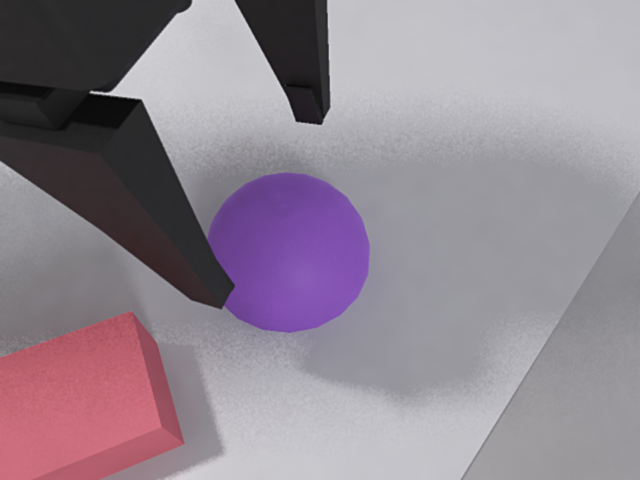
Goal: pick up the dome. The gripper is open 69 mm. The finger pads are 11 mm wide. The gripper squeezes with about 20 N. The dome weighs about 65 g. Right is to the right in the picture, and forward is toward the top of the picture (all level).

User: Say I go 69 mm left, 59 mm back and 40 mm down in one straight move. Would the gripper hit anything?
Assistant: Yes.
